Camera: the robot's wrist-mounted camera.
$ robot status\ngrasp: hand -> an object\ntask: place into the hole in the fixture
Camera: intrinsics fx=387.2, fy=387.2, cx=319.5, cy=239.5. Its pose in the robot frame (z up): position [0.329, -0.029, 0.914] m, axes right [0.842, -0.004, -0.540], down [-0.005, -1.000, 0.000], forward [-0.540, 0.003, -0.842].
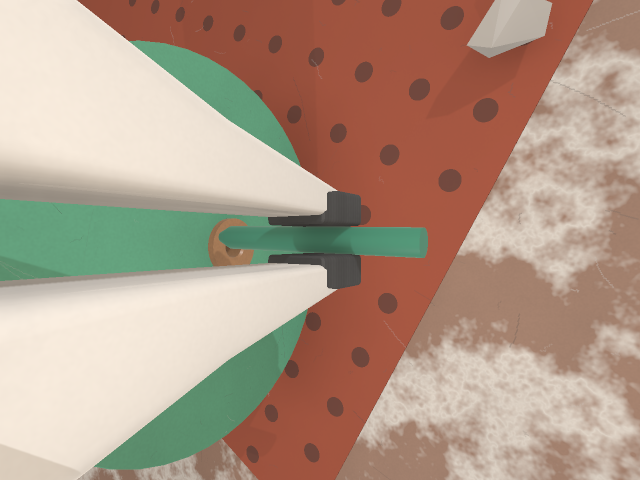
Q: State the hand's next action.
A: Move the object 3.1 mm down in the image and 11.5 mm away from the camera. Then slide it straight in.

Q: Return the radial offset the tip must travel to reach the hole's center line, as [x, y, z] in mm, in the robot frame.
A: [0.0, -3.2, -11.5]

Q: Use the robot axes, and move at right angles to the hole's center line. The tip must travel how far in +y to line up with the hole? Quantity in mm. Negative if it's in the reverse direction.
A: -3.2

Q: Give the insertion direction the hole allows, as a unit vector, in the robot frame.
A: [-1.00, 0.00, 0.00]

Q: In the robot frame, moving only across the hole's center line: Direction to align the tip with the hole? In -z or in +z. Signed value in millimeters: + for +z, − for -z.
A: -11.5

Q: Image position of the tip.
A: (222, 236)

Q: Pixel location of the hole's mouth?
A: (234, 246)

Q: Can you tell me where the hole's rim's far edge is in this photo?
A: (242, 246)

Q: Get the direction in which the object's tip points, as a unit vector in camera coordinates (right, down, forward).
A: [-0.86, -0.02, 0.51]

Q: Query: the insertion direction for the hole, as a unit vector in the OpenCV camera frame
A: [-0.84, 0.00, 0.54]

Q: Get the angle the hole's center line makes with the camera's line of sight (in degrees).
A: 45

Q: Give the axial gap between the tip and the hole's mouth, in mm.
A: 6.3

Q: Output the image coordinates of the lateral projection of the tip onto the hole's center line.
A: (248, 246)

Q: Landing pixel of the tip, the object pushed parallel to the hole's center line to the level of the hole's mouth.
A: (208, 237)
